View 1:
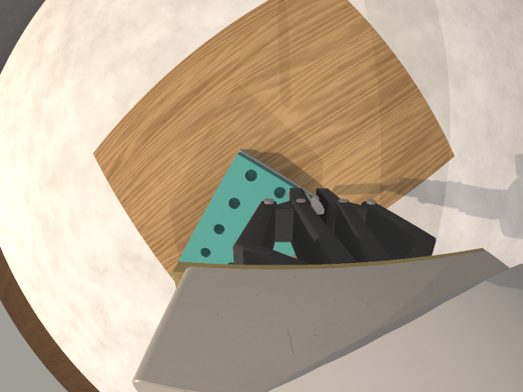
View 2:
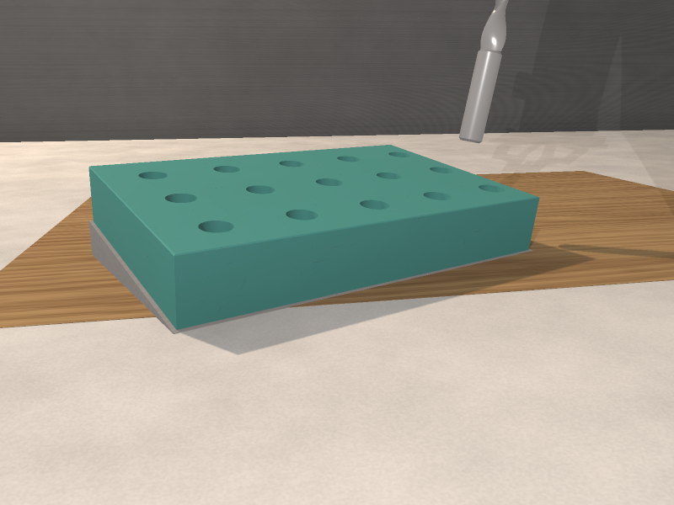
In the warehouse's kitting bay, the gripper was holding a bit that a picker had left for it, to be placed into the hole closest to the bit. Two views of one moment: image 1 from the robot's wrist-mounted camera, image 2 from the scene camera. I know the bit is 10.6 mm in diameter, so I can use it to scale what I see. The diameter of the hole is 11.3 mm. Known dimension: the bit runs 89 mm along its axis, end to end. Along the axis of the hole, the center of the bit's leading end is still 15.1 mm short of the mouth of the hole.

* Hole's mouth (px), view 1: (280, 192)
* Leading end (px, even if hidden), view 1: (293, 195)
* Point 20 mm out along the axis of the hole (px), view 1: (281, 198)
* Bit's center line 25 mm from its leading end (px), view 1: (297, 197)
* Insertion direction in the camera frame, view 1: [0.01, -0.25, 0.97]
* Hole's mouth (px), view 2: (441, 170)
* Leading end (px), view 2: (469, 141)
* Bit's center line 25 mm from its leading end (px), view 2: (482, 86)
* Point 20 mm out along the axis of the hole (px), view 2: (447, 127)
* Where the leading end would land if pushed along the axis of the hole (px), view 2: (464, 173)
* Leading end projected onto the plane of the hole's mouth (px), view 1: (291, 191)
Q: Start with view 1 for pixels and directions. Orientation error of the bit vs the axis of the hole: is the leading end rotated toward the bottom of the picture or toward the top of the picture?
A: Down
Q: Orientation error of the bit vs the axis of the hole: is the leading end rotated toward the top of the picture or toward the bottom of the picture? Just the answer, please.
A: Down
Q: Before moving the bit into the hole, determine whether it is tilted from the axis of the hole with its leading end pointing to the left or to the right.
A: Left
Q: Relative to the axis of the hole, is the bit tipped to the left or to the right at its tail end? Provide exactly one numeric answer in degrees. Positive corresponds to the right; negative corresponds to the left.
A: 2
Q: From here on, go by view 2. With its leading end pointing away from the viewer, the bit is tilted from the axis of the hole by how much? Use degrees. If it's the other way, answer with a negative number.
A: -10
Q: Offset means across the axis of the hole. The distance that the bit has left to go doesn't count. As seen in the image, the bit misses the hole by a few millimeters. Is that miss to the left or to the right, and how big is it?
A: To the right, 10.8 mm
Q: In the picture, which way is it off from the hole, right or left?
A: right
